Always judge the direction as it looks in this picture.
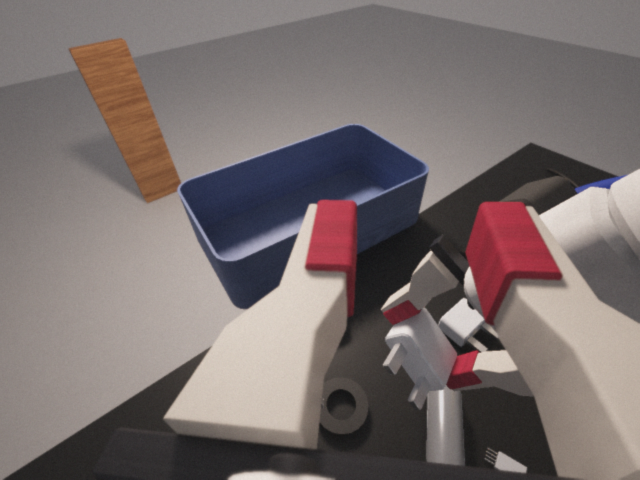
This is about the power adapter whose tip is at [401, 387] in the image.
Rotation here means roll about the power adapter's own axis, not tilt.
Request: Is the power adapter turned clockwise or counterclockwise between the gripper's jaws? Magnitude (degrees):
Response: clockwise, 9°
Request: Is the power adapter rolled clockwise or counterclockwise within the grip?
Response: clockwise
